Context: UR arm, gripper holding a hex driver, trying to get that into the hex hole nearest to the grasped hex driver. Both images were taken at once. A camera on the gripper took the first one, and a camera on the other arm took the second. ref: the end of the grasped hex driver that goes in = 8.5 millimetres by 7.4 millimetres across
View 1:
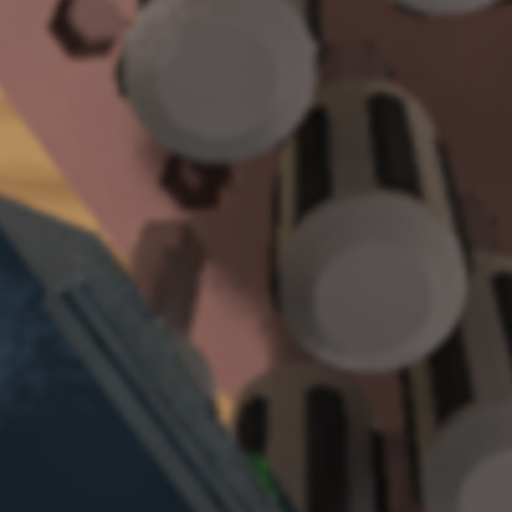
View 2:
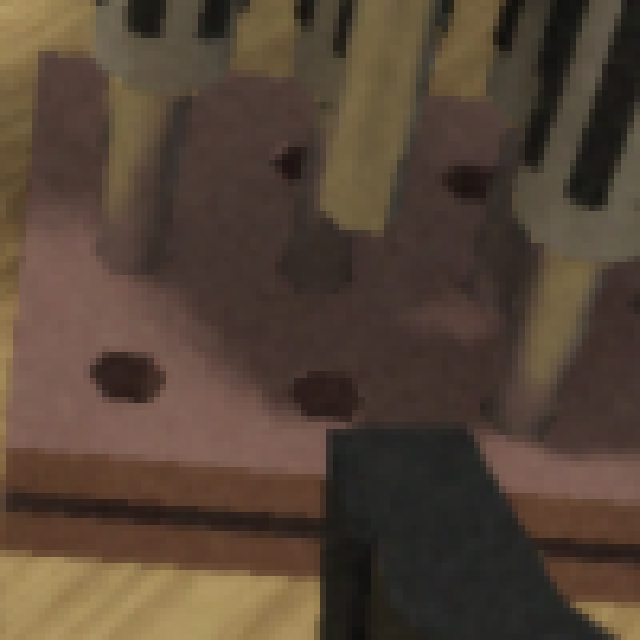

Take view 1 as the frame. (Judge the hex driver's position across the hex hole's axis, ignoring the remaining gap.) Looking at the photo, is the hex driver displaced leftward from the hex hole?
Yes
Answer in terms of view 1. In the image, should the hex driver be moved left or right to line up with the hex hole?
Right
